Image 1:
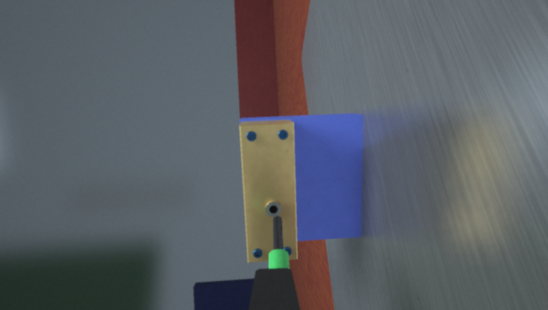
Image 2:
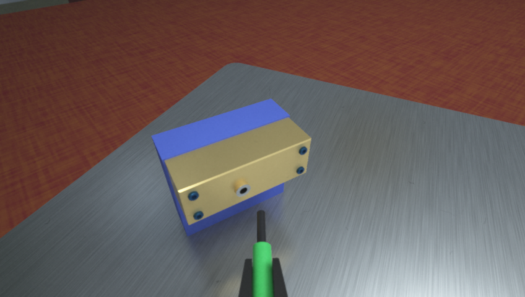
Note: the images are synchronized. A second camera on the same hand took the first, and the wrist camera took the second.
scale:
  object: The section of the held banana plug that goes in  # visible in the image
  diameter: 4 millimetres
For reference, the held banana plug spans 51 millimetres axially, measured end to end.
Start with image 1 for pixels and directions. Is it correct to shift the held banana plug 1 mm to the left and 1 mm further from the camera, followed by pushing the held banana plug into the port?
Not yet. Swing the held banana plug's tail end 6° to the right and 28° nearer to the camera, pivoting on its leading end. Then make that move, and push it straight in.
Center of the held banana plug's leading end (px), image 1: (277, 218)
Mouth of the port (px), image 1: (273, 209)
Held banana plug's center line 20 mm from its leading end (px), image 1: (278, 259)
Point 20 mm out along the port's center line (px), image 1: (276, 226)
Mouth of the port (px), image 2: (243, 190)
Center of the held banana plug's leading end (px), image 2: (261, 211)
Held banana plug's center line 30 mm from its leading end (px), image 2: (262, 275)
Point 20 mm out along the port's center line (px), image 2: (263, 221)
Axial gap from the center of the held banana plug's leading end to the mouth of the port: 15 mm
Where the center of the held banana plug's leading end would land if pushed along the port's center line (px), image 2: (246, 190)
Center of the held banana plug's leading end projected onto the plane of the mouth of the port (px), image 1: (275, 206)
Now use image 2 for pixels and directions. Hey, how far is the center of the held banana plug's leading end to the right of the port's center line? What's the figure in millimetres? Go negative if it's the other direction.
1
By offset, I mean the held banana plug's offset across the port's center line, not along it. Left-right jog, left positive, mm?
1 mm
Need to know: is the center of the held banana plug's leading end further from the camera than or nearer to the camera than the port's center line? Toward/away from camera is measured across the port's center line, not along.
Further
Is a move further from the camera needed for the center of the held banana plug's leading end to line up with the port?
No
